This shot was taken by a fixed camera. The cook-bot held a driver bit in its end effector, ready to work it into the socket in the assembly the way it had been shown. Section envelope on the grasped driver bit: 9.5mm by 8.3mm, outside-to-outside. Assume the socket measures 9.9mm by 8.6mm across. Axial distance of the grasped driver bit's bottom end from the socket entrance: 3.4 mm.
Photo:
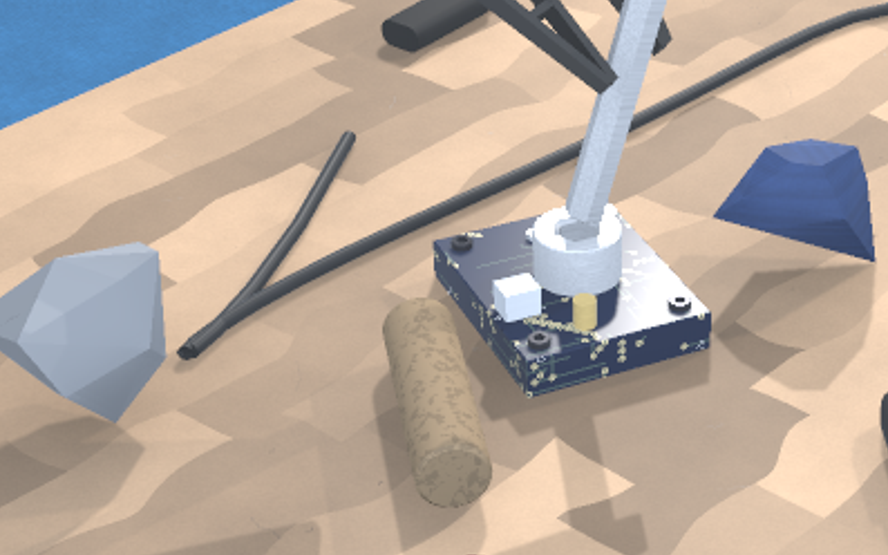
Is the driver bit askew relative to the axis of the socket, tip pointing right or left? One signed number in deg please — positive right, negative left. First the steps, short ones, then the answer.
Tip at (582, 215)
50 mm back along its center line: (639, 21)
If it were straight, that would be at (579, 23)
The difference has a component of 60.2 px right
At about 4.45 px/mm, that's 60.2 / 4.45 = 13.5 mm
Its rear end leans asin(13.5 / 50) = 16° that way, so its tip points left
Answer: -16

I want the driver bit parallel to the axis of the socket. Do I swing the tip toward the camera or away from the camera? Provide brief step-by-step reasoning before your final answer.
If it were straight, the driver bit would be seen about 59° from end-on
It's seen about 66° from end-on
Its rear end leans 66 - 59 = 7° away from the camera, so its tip points toward the camera
Answer: away

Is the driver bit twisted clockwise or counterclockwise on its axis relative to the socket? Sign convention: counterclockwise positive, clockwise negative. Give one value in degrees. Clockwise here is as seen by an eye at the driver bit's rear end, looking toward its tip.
14

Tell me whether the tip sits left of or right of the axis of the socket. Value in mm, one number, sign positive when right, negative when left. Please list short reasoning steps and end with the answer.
Tip at (582, 215), socket at (577, 228)
Gap along the axis ≈ 3.4 mm
Pushed straight in, it lands at (582, 228)
Its miss has a component of 5.5 px right
Scale that way ≈ 4.23 px/mm
Offset = 5.5 / 4.23 = 1.3 mm
Answer: 1.3
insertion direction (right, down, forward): [-0.02, 0.82, 0.57]
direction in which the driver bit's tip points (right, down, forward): [-0.29, 0.85, 0.43]
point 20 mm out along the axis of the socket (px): (575, 154)
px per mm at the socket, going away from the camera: 2.2
